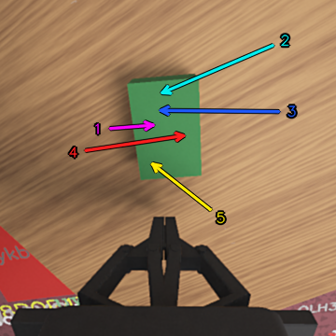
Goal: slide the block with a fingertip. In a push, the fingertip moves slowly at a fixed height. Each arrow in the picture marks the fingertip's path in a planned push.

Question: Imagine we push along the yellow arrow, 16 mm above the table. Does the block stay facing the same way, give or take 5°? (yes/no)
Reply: no
